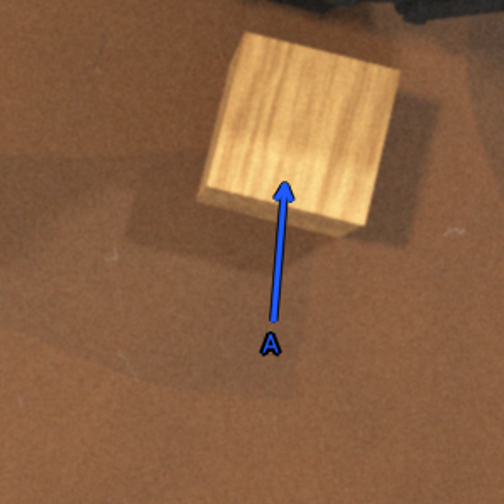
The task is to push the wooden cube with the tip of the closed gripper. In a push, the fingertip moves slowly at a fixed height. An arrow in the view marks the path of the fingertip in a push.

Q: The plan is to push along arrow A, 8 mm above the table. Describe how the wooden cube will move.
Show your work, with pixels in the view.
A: The push goes from (273, 319) to (284, 185).
In the view, it goes mostly up.
The center of mass is at (293, 139). Projected to the push's height, it's at (289, 143).
The push's line passes through the center of mass.
Pushing up, through the center of mass, slides it with almost no turn.
Answer: It slides along with almost no turn.
